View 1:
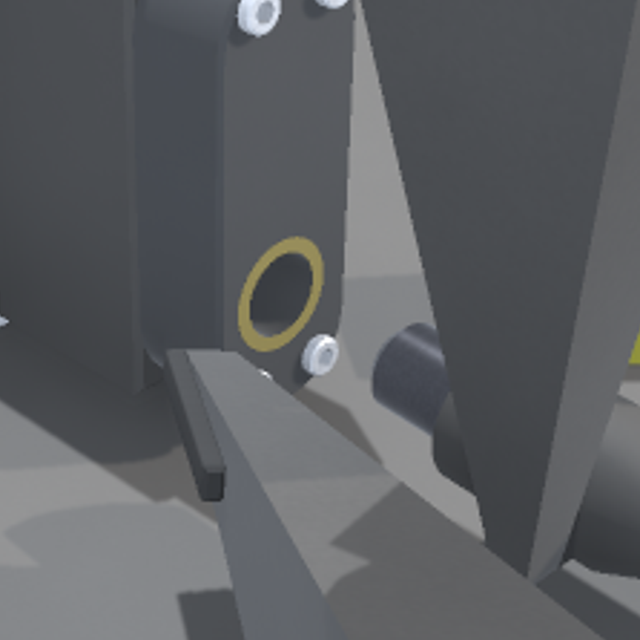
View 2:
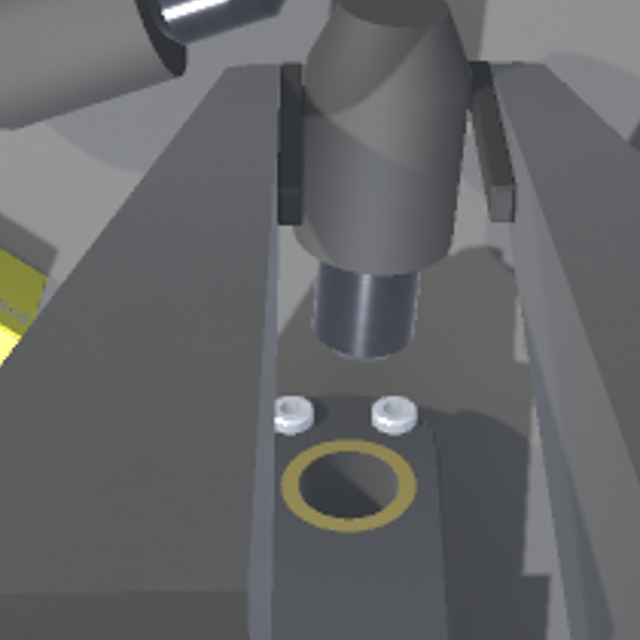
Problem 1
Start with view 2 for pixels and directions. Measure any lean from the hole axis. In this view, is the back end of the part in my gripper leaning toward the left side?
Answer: No
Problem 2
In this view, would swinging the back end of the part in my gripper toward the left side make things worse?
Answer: No
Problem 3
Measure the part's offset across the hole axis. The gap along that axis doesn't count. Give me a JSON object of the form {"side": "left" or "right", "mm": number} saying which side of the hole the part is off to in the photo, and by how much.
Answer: {"side": "right", "mm": 1.5}
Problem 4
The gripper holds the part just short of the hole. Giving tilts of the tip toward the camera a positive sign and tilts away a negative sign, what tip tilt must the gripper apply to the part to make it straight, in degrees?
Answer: -2°
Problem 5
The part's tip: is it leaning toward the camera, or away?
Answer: toward
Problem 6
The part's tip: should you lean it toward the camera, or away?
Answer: away
